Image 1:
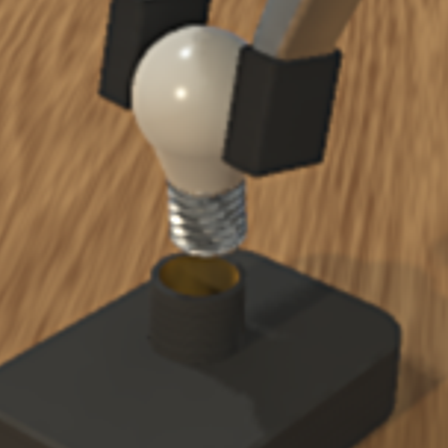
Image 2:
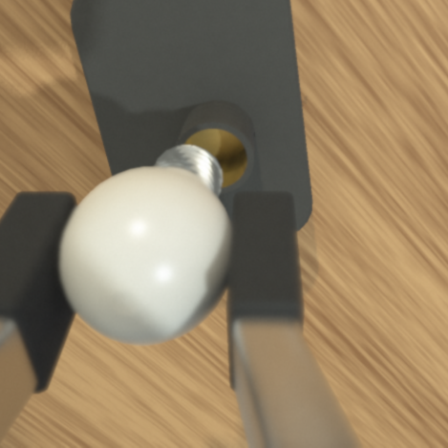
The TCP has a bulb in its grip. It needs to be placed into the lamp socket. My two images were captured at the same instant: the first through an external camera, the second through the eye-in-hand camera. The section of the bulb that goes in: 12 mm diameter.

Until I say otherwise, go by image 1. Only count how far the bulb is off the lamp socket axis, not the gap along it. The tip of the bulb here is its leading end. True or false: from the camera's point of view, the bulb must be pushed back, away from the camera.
True
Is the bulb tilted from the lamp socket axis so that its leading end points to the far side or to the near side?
far side
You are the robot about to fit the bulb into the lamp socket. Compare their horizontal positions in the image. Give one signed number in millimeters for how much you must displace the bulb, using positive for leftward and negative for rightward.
+1 mm
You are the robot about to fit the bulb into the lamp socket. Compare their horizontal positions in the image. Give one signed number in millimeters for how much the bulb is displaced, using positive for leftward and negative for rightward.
-1 mm
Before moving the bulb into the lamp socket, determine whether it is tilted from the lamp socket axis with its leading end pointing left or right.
right
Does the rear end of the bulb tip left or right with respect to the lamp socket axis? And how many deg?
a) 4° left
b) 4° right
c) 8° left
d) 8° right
a
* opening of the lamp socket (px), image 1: (198, 274)
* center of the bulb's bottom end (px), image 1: (209, 234)
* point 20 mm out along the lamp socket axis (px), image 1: (203, 161)
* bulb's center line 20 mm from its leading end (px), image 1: (204, 125)
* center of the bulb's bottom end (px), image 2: (188, 176)
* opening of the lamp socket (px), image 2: (214, 159)
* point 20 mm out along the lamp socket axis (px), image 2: (202, 219)
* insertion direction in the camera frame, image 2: [0.00, -0.36, 0.93]
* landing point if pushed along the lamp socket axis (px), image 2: (195, 152)
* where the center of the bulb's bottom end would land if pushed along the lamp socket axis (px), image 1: (206, 287)
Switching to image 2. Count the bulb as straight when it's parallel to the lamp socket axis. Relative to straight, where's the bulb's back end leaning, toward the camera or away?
It's leaning toward the camera.
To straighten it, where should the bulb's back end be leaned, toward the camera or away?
It should be leaned away from the camera.
